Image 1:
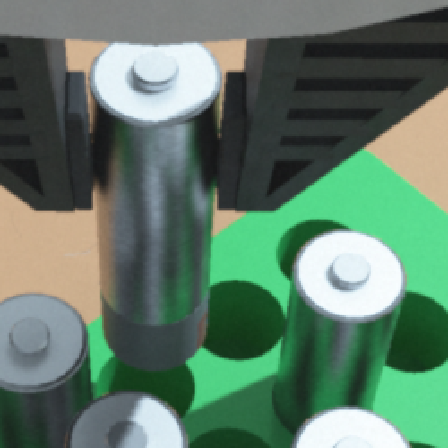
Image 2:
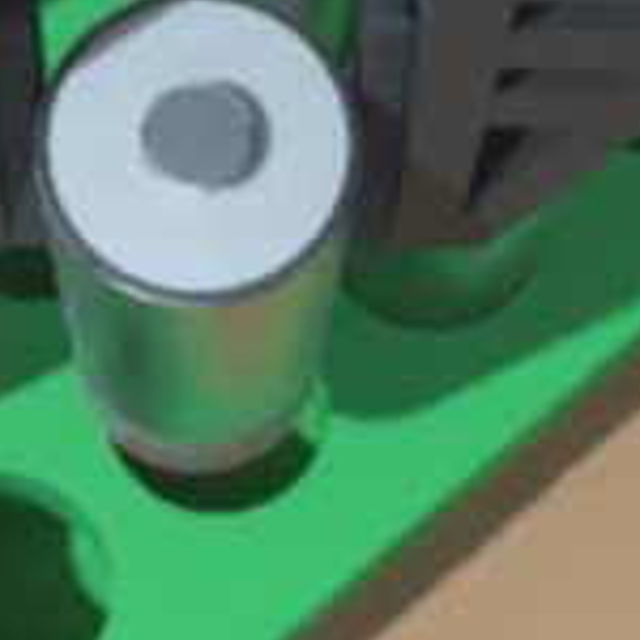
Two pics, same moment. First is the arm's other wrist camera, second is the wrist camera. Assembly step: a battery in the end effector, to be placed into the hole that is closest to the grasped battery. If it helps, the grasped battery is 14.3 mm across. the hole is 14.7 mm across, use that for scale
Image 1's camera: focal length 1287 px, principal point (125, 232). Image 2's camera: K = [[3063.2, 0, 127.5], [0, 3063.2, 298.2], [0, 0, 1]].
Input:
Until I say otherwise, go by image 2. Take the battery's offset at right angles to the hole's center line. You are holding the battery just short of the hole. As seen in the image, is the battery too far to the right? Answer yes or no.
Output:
No
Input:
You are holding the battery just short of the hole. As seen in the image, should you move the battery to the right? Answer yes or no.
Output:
Yes
